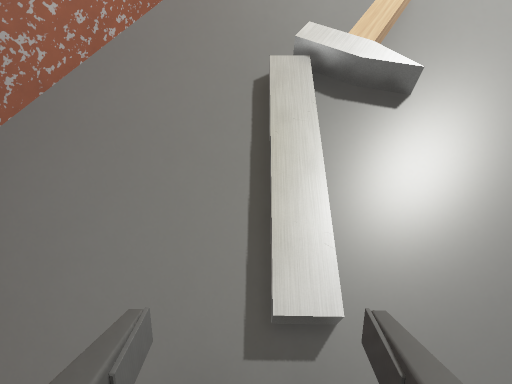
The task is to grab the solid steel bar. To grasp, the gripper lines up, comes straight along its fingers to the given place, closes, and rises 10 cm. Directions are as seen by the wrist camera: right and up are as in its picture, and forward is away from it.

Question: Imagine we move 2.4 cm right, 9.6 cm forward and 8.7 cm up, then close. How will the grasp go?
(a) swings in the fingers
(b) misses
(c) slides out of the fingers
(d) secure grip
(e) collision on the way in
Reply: d

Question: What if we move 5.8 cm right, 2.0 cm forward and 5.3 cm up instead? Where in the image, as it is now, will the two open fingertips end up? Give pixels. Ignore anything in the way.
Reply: (313, 169) and (491, 170)

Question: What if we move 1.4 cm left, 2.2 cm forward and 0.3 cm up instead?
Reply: (134, 294) and (309, 295)
